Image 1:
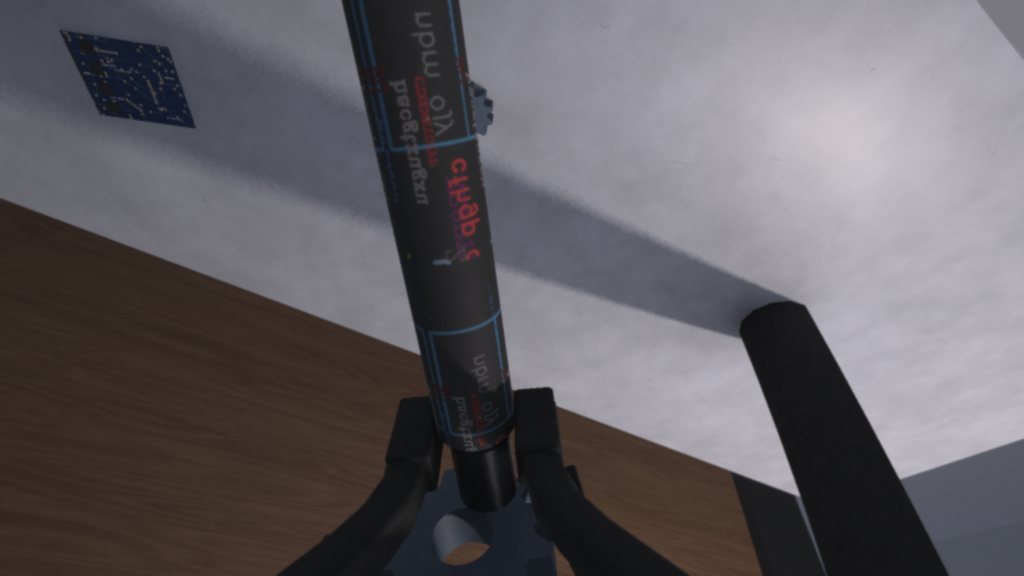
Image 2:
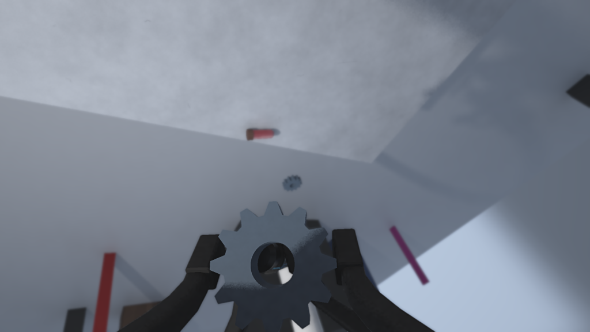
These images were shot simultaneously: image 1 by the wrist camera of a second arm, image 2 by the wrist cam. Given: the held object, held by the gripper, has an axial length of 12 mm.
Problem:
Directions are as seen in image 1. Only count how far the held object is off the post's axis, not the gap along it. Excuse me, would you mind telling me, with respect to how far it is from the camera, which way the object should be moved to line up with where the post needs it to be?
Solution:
Farther from the camera

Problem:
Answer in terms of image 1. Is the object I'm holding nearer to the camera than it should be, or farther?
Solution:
It's nearer than it should be.

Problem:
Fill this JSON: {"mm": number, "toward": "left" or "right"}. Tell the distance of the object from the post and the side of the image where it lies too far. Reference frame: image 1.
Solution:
{"mm": 8, "toward": "left"}
